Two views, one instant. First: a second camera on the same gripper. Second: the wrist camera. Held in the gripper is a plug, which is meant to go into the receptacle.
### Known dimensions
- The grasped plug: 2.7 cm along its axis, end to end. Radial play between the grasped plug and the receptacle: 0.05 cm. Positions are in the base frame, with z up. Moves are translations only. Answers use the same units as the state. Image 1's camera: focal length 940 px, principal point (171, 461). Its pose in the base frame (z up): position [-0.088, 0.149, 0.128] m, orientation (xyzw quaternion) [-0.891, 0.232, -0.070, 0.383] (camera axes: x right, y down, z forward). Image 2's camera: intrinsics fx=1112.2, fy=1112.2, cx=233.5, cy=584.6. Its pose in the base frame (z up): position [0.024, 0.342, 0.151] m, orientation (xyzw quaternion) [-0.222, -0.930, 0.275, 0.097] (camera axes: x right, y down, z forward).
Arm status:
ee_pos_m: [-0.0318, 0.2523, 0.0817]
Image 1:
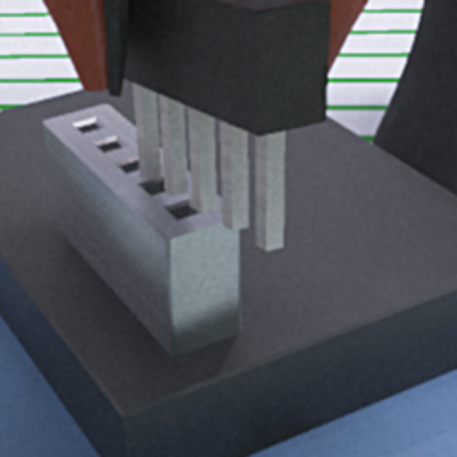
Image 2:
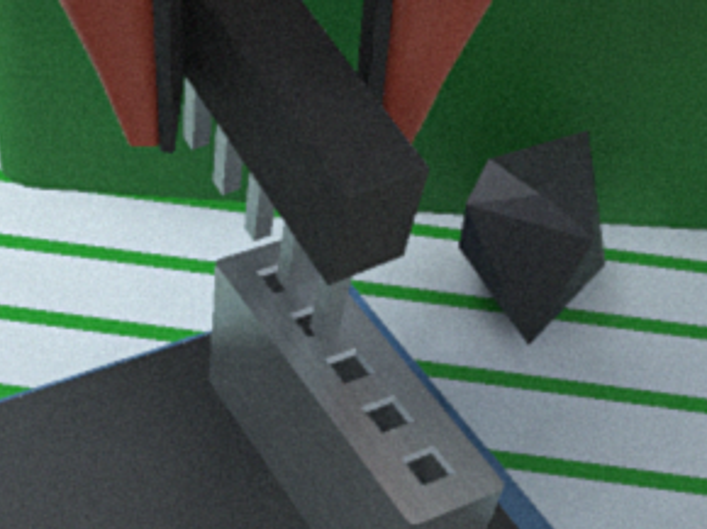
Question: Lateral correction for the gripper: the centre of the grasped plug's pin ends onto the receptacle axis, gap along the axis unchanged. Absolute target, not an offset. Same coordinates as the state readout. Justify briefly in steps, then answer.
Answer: Now at [-0.0318, 0.2523, 0.0817]
Move by [-0.0003, 0.0216, 0.0000]
x: -0.0318 - 0.0003 = -0.0321
y: 0.2523 + 0.0216 = 0.2739
z: 0.0817 + 0.0000 = 0.0817
So: [-0.0321, 0.2739, 0.0817]
